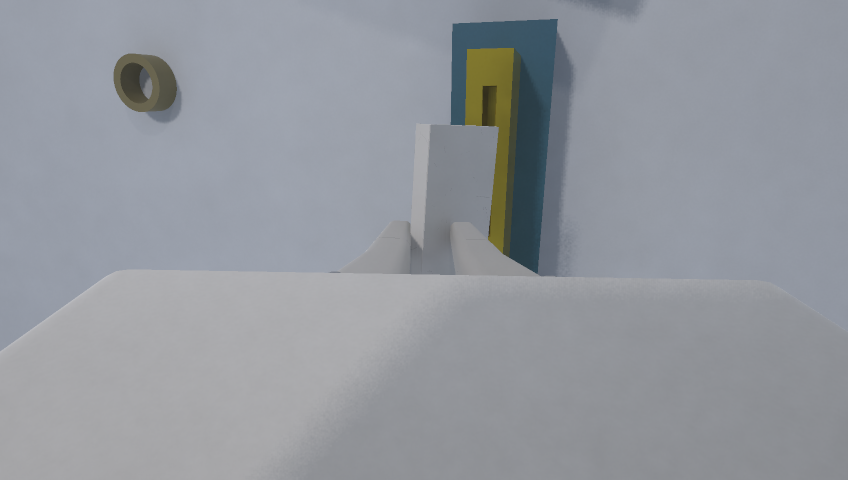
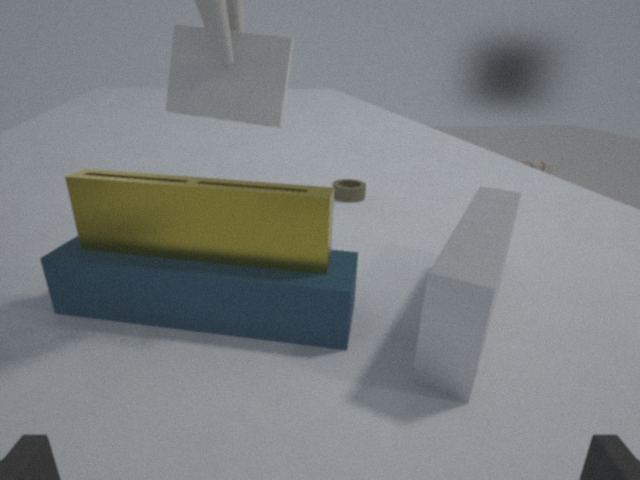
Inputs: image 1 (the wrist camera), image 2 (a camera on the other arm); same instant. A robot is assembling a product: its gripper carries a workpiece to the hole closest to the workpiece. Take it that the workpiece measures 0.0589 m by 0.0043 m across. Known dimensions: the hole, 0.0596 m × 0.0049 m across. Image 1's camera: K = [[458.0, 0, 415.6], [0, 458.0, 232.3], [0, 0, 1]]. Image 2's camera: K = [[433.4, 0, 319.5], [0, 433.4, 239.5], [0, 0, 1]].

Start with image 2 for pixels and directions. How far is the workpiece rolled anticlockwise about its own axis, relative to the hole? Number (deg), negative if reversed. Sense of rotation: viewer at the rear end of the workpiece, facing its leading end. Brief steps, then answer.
Across its leading end, its midline runs from (167, 111) to (280, 127)
Matched to the hole, that would run from (166, 111) to (281, 127)
So it's rolled about 2° clockwise
So: -2
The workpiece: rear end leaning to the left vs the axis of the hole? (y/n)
no
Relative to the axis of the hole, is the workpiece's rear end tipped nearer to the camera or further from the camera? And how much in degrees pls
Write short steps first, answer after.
If it were straight, the workpiece would be seen about 81° from end-on
It's seen about 96° from end-on
Its rear end leans 96 - 81 = 15° further from the camera, so its leading end points nearer to the camera
So: 15° further
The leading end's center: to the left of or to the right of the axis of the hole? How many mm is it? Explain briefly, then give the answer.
Leading end at (223, 119), hole at (251, 186)
Gap along the axis ≈ 34.6 mm
Pushed straight in, it lands at (227, 187)
Its miss has a component of 24.5 px to the left
Scale that way ≈ 1.93 px/mm
Offset = 24.5 / 1.93 = 12.7 mm
So: 12.7 mm left
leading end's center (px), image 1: (484, 217)
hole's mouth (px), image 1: (486, 164)
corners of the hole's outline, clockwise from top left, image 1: (483, 86), (496, 86), (489, 236), (477, 235)
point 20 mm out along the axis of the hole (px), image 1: (479, 173)
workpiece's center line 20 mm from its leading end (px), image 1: (455, 227)
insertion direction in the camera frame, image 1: [0.27, -0.29, 0.92]
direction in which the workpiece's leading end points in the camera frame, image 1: [0.55, -0.17, 0.82]
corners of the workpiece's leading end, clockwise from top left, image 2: (165, 110), (279, 126), (281, 128), (169, 112)
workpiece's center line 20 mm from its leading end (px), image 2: (228, 77)
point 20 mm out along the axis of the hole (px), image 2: (250, 148)
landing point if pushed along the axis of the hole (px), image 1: (495, 195)
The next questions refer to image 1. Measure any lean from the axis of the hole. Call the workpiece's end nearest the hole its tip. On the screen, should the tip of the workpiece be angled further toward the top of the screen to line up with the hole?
Yes
